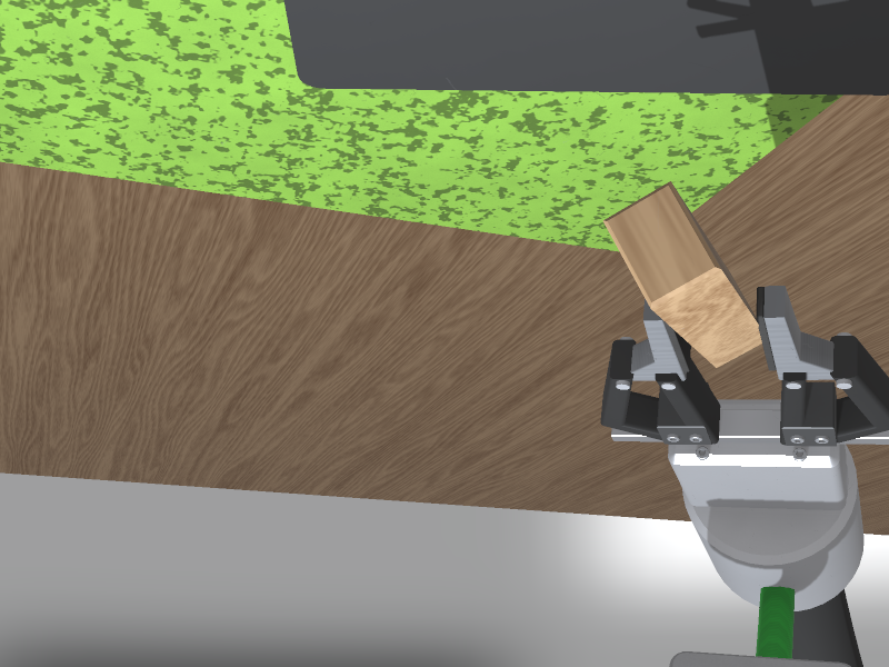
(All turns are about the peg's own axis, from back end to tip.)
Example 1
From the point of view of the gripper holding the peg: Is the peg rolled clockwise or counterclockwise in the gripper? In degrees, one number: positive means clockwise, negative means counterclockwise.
28

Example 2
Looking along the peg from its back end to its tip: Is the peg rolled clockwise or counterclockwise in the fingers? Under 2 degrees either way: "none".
clockwise
